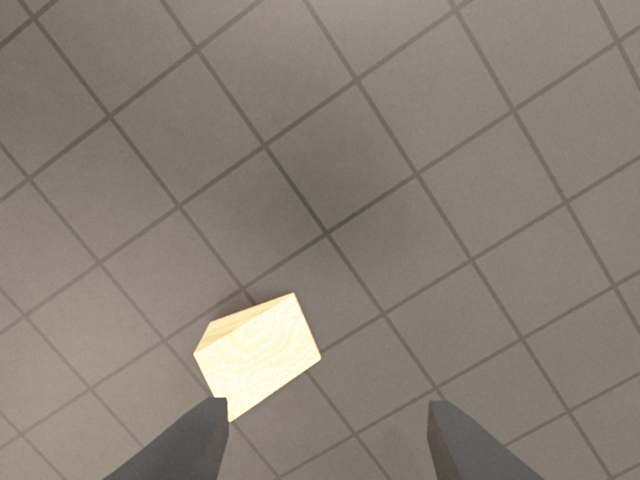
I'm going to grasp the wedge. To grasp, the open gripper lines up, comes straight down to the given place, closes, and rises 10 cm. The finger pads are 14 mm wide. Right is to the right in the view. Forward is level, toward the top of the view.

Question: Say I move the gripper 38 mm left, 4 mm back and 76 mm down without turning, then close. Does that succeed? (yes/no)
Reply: no

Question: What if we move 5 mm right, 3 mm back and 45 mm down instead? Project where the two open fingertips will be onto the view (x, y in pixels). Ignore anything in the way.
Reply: (263, 354) and (419, 356)

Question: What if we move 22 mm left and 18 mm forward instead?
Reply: (152, 362) and (356, 364)

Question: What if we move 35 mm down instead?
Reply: (246, 358) and (410, 360)
